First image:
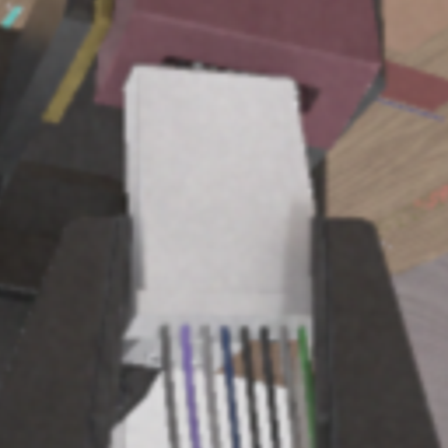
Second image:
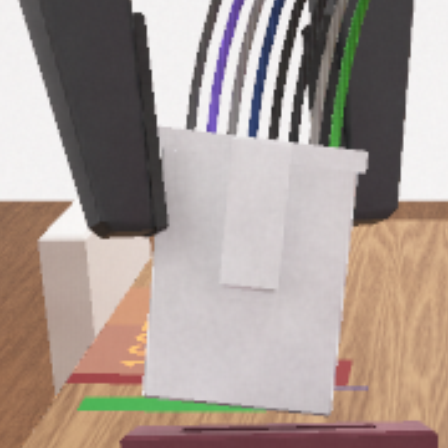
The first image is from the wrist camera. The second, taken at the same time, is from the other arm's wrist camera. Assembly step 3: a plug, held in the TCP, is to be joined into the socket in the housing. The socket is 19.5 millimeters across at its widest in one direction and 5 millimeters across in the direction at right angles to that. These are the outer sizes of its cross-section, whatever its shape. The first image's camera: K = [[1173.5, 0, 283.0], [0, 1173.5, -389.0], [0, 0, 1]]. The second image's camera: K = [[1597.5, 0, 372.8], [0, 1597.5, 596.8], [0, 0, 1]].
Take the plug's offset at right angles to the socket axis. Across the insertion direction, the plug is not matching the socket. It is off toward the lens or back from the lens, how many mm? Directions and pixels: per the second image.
Back from the lens, 2.3 mm.

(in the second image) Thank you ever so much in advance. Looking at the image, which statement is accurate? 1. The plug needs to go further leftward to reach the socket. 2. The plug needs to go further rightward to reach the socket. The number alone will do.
2

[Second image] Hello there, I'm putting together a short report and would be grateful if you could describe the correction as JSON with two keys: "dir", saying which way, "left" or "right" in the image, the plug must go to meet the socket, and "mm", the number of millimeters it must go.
{"dir": "right", "mm": 4.2}

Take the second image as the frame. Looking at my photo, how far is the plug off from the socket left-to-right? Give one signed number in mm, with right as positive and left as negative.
-4.2 mm

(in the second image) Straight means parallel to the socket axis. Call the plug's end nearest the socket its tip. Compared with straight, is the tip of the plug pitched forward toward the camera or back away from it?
The tip is pitched back away from the camera.

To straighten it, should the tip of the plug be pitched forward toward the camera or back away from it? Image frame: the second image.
The tip should be pitched forward toward the camera.

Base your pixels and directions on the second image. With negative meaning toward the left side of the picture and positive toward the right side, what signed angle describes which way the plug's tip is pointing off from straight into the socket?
-7°

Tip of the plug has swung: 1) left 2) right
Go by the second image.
1

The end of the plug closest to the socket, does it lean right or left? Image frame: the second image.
It leans left.
